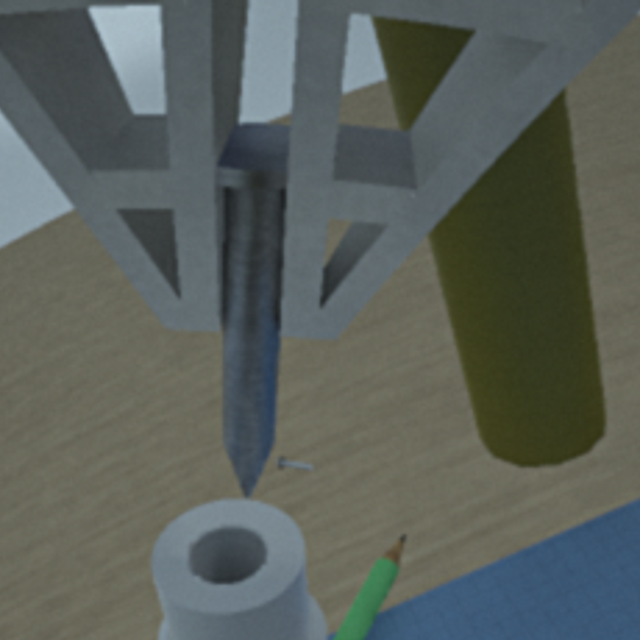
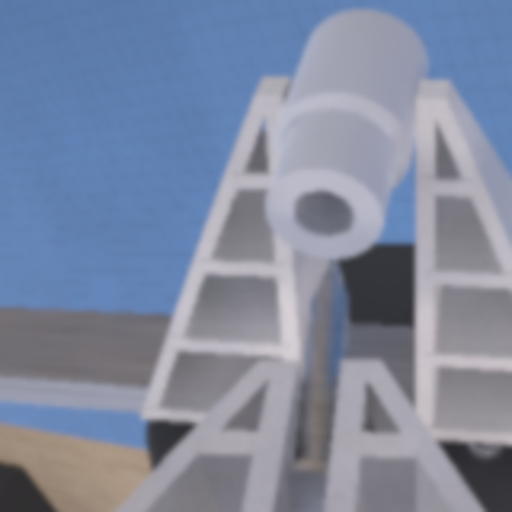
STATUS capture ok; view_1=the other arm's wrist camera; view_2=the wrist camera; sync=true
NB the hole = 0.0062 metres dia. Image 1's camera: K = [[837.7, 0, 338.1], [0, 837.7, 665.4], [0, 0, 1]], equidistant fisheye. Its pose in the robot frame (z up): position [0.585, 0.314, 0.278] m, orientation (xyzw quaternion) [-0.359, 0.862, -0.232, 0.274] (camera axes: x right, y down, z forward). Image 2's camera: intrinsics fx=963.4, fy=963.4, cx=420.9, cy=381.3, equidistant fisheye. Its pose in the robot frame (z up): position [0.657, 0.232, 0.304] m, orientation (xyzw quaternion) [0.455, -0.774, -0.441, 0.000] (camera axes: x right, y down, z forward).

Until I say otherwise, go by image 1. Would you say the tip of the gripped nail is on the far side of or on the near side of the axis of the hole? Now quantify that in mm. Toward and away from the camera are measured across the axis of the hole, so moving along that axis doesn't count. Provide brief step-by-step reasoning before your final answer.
Image 1: tip at [247, 496], hole at [227, 552]
Image 2: tip at [334, 261], hole at [323, 215]
Let g be the gap along the axis, d the offset away from image 1's camera, and s the offset to the right in image 1
s ≈ 2.1 mm
In image 1 it looks 3.9 mm out along the axis: 0.68 g + 0.73 d - 0.02 s = 3.9
In image 2 it looks 4.0 mm out along the axis: 0.69 g - 0.64 d - 0.33 s = 4.0
Solving: g = 6.3 mm, d = -0.5 mm
Final answer: Near side, 0.5 mm
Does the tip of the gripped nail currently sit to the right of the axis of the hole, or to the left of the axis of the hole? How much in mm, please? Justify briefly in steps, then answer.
Tip at [247, 496], hole at [227, 552]
Gap along the axis ≈ 6.3 mm
Pushed straight in, it lands at [254, 554]
Its miss has a component of 26.9 px right
Scale that way ≈ 12.69 px/mm
Offset = 26.9 / 12.69 = 2.1 mm
Final answer: Right, 2.1 mm
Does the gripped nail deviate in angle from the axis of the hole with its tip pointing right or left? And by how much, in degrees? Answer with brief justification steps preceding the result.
Tip at [247, 496]
20 mm back along its center line: [254, 249]
If it were straight, that would be at [218, 249]
The difference has a component of 36.1 px right
At about 17.49 px/mm, that's 36.1 / 17.49 = 2.1 mm
Its tail end leans asin(2.1 / 20) = 6° that way, so its tip points left
Final answer: Left, 6°
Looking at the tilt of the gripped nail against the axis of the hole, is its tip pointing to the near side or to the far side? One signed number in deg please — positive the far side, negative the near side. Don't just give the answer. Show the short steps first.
Tip at [247, 496]
20 mm back along its center line: [254, 249]
If it were straight, that would be at [218, 249]
The difference has a component of 2.9 px to the near side
At about 7.48 px/mm, that's 2.9 / 7.48 = 0.4 mm
Its tail end leans asin(0.4 / 20) = 1° that way, so its tip points to the far side
Final answer: 1
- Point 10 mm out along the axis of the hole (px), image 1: [212, 457]
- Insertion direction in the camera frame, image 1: [0.01, 0.57, 0.82]
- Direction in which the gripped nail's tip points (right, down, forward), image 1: [-0.09, 0.57, 0.82]
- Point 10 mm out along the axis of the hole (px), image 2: [304, 286]
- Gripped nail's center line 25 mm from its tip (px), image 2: [314, 480]
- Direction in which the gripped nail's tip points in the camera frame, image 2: [0.01, -0.79, 0.62]
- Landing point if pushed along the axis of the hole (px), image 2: [344, 217]
